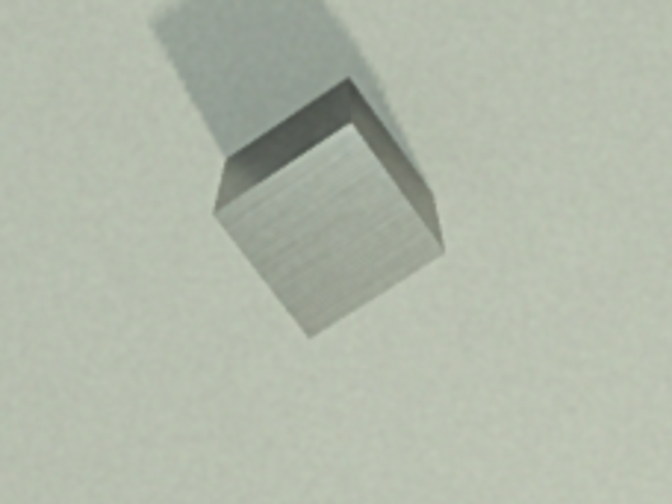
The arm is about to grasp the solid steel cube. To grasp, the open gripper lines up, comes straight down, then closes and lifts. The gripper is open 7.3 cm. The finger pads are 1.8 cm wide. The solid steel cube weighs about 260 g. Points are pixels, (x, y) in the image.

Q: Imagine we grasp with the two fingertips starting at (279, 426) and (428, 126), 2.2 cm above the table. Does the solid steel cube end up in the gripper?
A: Yes
